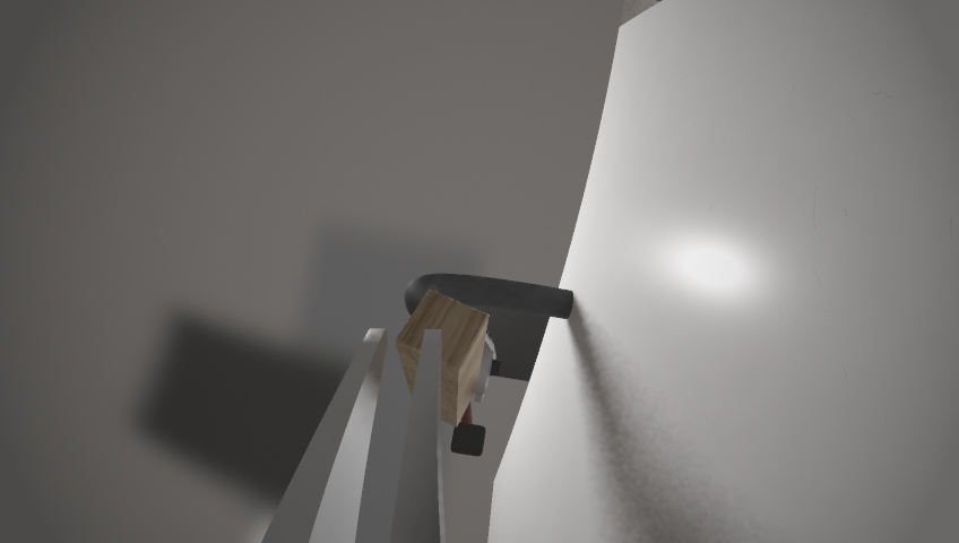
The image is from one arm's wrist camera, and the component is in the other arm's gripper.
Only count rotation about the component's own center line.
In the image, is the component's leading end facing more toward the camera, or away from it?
Toward
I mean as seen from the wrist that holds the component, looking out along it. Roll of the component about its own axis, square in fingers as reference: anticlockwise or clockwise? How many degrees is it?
Anticlockwise, 16 degrees
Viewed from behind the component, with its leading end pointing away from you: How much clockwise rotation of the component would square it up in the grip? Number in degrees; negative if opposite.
+16
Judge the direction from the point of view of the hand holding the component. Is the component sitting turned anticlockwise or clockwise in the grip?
Anticlockwise
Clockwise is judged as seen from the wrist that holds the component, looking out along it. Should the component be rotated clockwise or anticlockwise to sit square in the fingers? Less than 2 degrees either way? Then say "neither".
Clockwise
